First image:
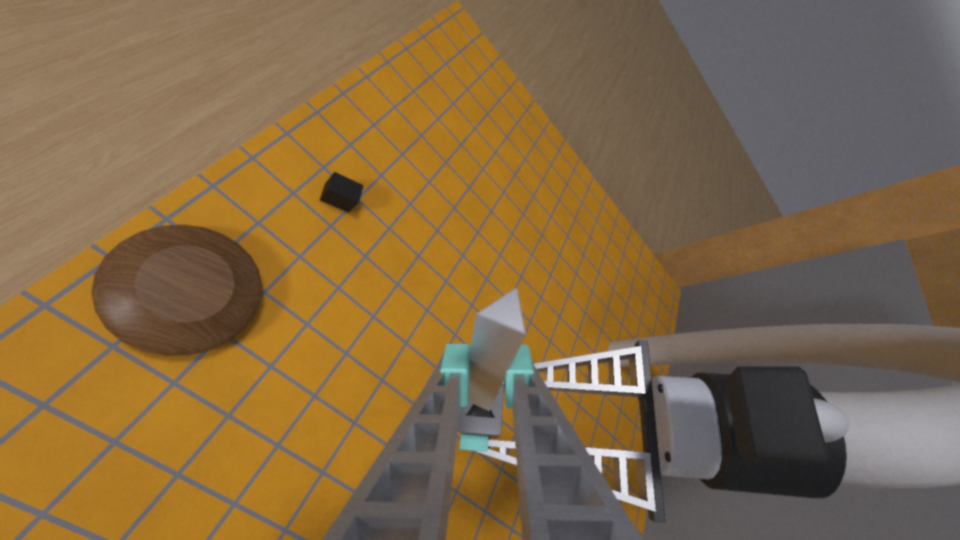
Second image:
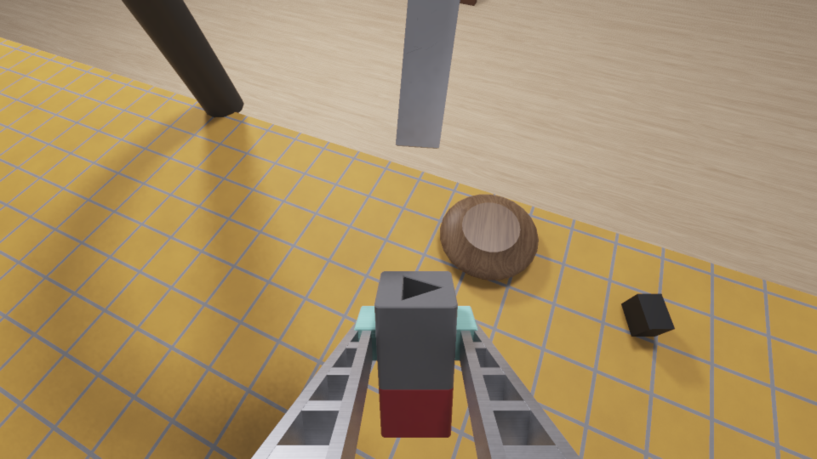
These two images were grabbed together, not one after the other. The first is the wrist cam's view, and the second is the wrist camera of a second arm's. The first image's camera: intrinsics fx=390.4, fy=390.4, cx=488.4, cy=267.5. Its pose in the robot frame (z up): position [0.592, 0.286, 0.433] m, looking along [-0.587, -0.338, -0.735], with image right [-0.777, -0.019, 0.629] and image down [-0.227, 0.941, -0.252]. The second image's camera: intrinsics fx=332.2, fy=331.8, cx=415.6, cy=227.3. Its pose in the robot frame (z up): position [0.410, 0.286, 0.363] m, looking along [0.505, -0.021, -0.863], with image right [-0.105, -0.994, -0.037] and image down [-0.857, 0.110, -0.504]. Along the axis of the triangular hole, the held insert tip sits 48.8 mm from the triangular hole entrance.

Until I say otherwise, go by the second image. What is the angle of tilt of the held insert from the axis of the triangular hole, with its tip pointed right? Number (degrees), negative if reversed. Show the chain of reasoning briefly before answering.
Tip at (415, 144)
30 mm back along its center line: (427, 29)
If it were straight, that would be at (414, 30)
The difference has a component of 12.6 px right
At about 3.78 px/mm, that's 12.6 / 3.78 = 3.3 mm
Its back end leans asin(3.3 / 30) = 6° that way, so its tip points left
Final answer: -6
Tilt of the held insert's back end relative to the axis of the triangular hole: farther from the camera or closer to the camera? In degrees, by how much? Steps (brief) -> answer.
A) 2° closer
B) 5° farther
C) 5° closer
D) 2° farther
Tip at (415, 144)
30 mm back along its center line: (427, 29)
If it were straight, that would be at (414, 30)
The difference has a component of 1.9 px closer to the camera
At about 0.77 px/mm, that's 1.9 / 0.77 = 2.5 mm
Its back end leans asin(2.5 / 30) = 5° that way, so its tip points farther from the camera
Final answer: C
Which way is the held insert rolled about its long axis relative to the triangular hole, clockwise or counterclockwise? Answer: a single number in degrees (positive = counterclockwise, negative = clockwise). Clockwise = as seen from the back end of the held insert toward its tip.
-18
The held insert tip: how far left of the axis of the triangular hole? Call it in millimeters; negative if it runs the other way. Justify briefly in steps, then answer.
Tip at (415, 144), triangular hole at (416, 287)
Gap along the axis ≈ 48.8 mm
Pushed straight in, it lands at (415, 286)
Its miss has a component of 0.9 px left
Scale that way ≈ 2.84 px/mm
Offset = 0.9 / 2.84 = 0.3 mm
Final answer: 0.3
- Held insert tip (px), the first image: (479, 396)
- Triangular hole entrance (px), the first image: (480, 407)
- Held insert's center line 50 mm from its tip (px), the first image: (490, 361)
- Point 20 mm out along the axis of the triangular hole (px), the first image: (480, 403)
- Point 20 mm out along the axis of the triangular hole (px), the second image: (416, 234)
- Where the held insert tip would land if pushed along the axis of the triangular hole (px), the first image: (480, 408)
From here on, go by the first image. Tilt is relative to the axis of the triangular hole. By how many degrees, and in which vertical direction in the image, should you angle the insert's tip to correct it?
6° up
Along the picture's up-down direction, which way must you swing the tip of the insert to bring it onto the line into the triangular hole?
Upward
